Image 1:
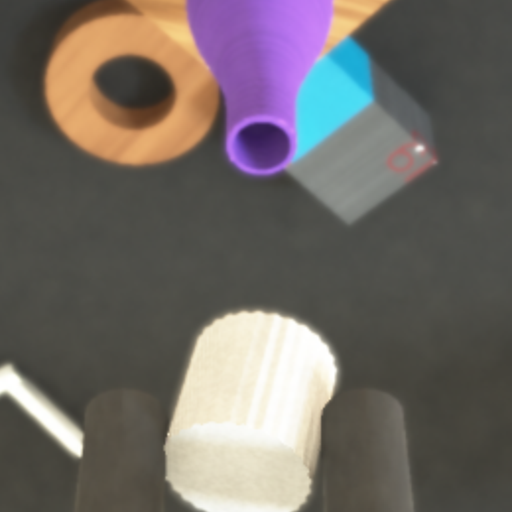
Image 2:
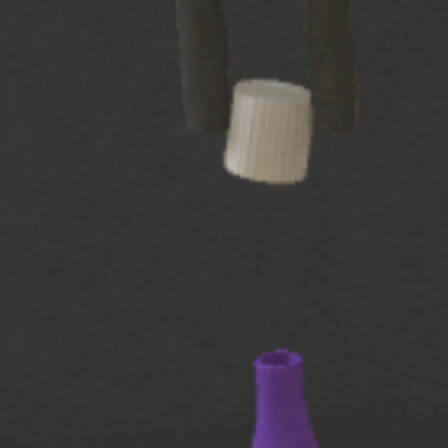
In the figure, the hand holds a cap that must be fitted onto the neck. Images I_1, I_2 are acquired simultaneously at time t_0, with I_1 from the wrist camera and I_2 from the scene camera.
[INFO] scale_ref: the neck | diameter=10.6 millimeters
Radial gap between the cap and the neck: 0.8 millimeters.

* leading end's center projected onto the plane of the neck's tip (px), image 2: (278, 358)
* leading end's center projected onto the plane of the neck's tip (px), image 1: (261, 148)
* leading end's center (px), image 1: (264, 364)
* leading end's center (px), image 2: (265, 169)
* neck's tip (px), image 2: (278, 359)
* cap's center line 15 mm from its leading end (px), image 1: (240, 454)
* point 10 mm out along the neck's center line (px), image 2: (275, 318)
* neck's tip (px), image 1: (261, 146)
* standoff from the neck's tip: 45.4 mm
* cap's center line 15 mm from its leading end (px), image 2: (274, 105)
